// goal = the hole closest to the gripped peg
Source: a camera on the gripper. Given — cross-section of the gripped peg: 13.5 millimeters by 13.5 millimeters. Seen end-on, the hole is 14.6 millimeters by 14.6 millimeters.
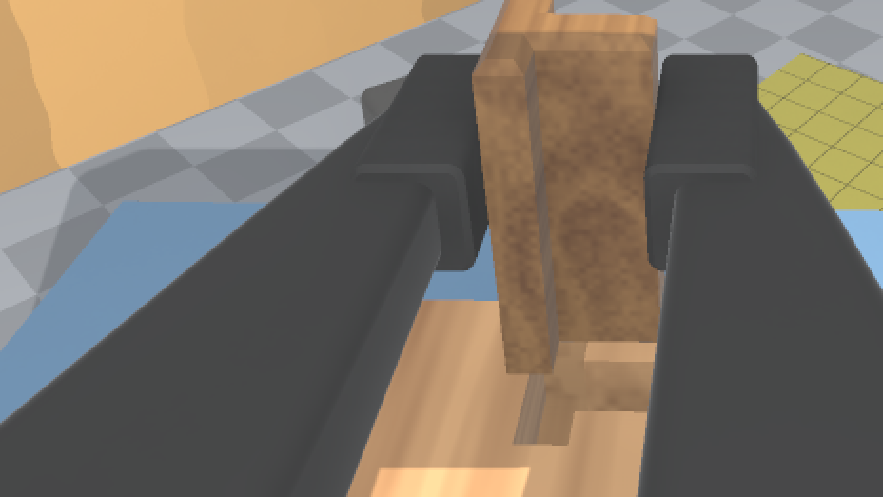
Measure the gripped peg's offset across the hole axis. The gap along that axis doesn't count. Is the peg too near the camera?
Yes
